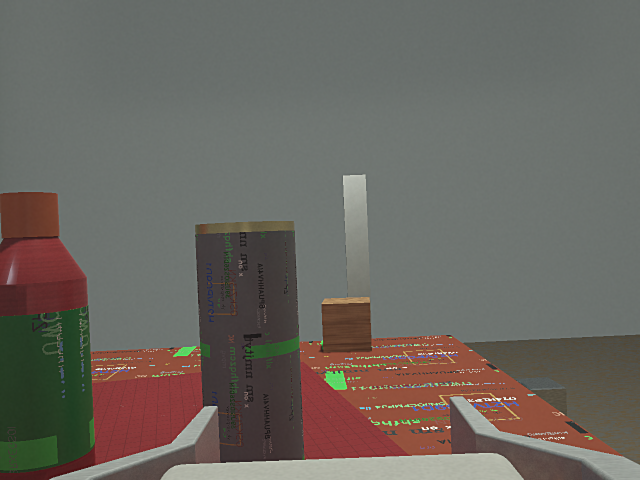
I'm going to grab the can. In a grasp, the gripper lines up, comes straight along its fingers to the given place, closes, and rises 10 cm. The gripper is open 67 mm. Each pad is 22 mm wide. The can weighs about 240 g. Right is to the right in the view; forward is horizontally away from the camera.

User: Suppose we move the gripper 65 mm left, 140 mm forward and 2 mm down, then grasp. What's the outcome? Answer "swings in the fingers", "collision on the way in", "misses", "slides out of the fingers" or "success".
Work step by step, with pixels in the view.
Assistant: Open fingertips: [145, 356] and [269, 351]
Their height above the table: 65 mm
Way in: a finger hits the can at [264, 338].
Answer: collision on the way in

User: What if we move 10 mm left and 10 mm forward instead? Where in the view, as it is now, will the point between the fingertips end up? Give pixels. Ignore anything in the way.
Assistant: [302, 429]
